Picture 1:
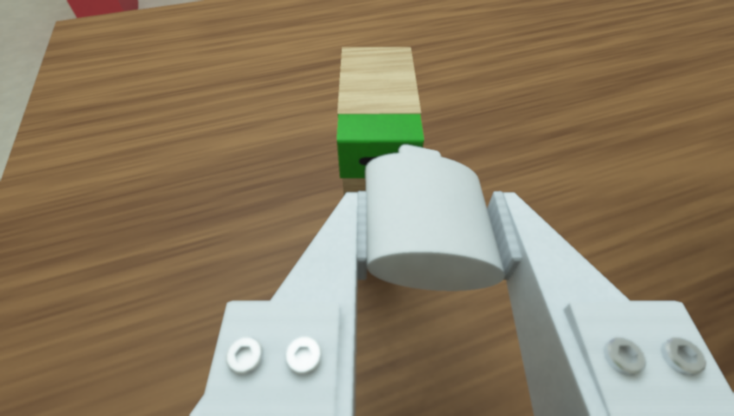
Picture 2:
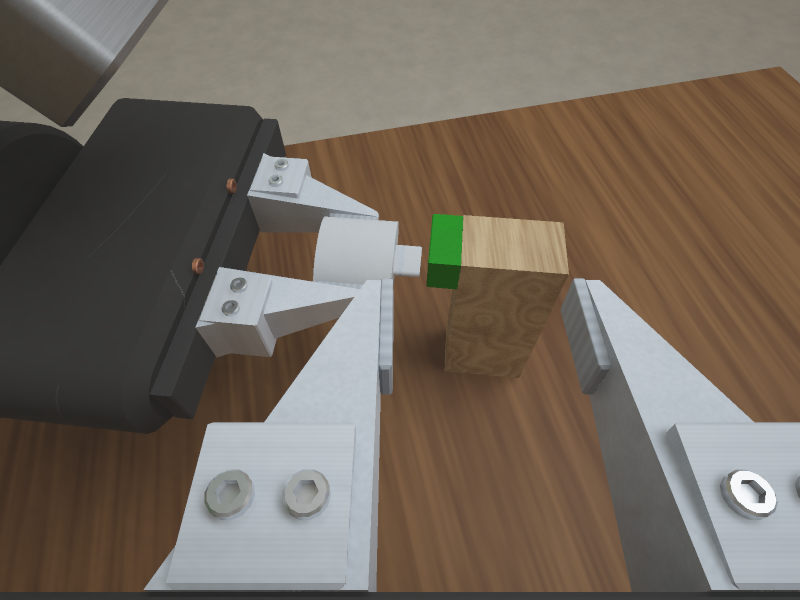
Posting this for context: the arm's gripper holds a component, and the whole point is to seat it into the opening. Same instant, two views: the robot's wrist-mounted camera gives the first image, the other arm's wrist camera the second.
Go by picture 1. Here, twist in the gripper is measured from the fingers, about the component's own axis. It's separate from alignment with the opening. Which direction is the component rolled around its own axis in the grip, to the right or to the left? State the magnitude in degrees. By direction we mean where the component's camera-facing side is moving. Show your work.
Across its tip, its midline runs from (400, 148) to (438, 155)
Square in the fingers, that would run from (399, 152) to (440, 151)
So it's rolled about 15° to the right
=> 15° right
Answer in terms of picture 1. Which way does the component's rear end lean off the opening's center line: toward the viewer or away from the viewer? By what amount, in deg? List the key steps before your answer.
If it were straight, the component would be seen about 43° from end-on
It's seen about 43° from end-on
Its rear end leans 43 - 43 = 0°
=> 0°
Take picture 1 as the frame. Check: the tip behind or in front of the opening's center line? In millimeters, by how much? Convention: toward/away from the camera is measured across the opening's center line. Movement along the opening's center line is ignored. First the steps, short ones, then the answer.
Picture 1: tip at (419, 151), opening at (379, 161)
Picture 2: tip at (420, 261), opening at (429, 250)
Let g be the gap along the axis, d the offset away from picture 1's camera, and s the offset to the right in picture 1
s ≈ 10.2 mm
In picture 1 it looks -1.8 mm out along the axis: 0.7 g + 0.72 d - 0.05 s = -1.8
In picture 2 it looks 2.5 mm out along the axis: 1.0 g - 0.01 d + 0.01 s = 2.5
Solving: g = 2.4 mm, d = -4.1 mm
=> 4.1 mm in front
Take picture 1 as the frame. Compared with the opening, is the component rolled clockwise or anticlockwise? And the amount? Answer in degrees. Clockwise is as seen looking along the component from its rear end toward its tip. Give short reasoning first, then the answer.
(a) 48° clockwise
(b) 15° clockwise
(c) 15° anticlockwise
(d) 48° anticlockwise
Across its tip, its midline runs from (400, 148) to (438, 155)
Matched to the opening, that would run from (399, 152) to (440, 151)
So it's rolled about 15° clockwise
=> b
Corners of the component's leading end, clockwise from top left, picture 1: (402, 144), (440, 151), (436, 159), (398, 151)
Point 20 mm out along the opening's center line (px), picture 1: (382, 222)
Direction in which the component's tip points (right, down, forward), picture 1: [-0.01, -0.78, 0.63]
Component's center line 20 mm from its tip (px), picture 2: (360, 257)
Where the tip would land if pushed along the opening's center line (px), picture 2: (428, 262)
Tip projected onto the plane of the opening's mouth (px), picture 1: (418, 145)
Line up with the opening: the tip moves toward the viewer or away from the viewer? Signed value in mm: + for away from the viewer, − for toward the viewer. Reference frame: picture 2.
10.2
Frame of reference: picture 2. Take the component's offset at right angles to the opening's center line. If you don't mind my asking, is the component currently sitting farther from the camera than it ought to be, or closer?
closer
